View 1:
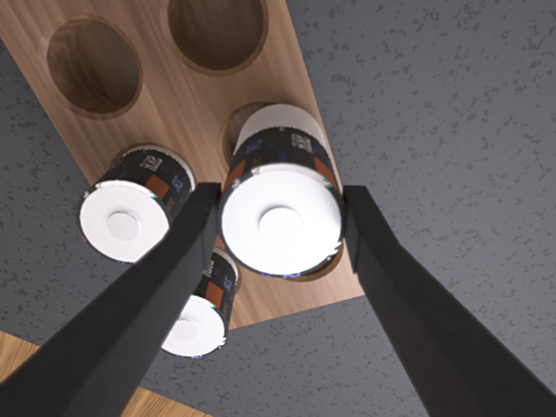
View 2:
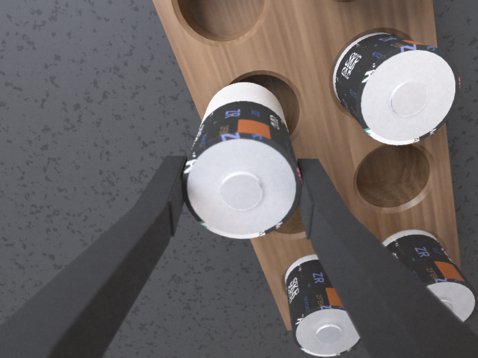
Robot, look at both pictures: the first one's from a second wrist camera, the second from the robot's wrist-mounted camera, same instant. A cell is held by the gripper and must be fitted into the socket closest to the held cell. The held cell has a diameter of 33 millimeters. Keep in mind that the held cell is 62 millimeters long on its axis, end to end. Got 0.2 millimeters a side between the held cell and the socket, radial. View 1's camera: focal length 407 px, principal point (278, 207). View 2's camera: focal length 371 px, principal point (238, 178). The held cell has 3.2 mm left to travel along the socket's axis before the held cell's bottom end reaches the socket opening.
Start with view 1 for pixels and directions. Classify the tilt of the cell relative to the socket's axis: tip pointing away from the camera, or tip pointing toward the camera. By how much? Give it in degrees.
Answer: 0°
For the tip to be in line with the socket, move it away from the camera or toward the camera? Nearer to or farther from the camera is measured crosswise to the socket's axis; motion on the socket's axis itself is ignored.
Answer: away
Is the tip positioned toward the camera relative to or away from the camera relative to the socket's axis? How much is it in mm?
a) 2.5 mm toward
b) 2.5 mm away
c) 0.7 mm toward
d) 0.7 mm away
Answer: a
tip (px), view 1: (281, 147)
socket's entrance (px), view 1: (263, 149)
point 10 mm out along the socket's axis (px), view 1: (262, 157)
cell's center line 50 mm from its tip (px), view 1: (281, 205)
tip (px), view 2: (244, 121)
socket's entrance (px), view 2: (260, 115)
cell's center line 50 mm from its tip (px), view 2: (242, 172)
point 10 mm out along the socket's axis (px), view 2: (261, 122)
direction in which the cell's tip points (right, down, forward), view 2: [0.03, -0.45, 0.89]
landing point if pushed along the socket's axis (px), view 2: (244, 119)
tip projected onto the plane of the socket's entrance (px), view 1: (281, 144)
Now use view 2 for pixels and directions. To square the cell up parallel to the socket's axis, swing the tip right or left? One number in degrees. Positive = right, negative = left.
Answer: 0
